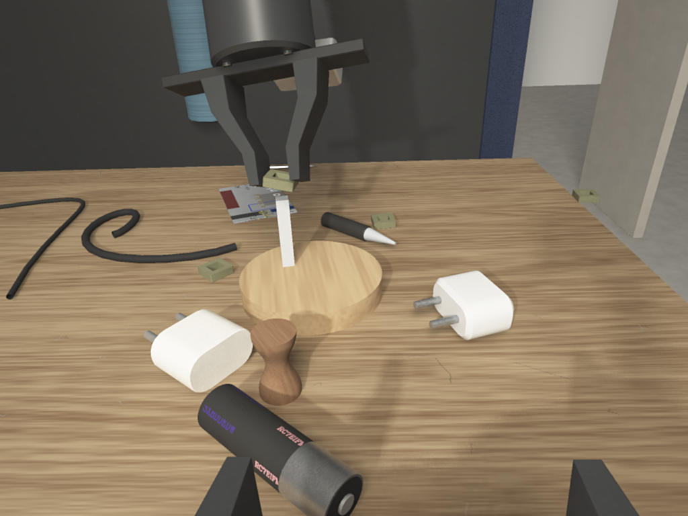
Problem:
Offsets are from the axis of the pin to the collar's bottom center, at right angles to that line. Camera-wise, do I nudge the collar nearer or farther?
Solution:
farther

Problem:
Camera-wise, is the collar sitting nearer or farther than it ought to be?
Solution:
nearer

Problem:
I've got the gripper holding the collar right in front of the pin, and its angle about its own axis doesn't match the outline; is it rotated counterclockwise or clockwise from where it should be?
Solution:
It's rotated 16.8° clockwise from where it should be.

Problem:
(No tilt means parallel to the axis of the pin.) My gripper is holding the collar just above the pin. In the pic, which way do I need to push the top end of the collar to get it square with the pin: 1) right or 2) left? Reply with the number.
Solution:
2
